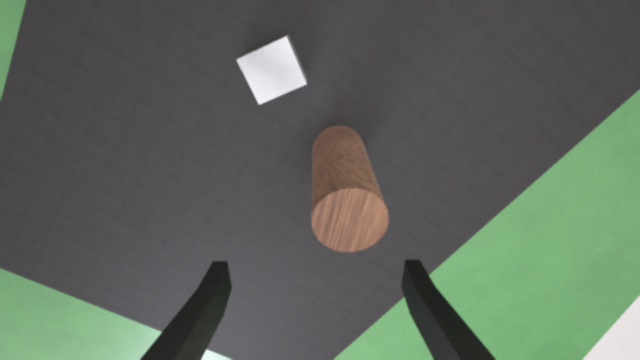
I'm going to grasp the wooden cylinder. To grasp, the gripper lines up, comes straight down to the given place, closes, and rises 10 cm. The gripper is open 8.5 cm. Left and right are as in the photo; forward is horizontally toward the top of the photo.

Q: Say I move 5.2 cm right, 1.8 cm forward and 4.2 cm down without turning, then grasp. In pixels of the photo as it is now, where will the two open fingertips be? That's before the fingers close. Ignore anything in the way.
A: [332, 199] and [478, 198]

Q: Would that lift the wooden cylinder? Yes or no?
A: No

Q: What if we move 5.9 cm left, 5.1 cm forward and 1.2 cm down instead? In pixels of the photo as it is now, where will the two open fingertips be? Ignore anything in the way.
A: [89, 171] and [280, 170]

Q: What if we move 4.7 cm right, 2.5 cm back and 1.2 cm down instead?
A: [325, 292] and [476, 290]

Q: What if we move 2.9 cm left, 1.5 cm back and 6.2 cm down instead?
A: [211, 226] and [336, 225]

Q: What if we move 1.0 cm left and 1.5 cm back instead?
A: [213, 297] and [379, 295]
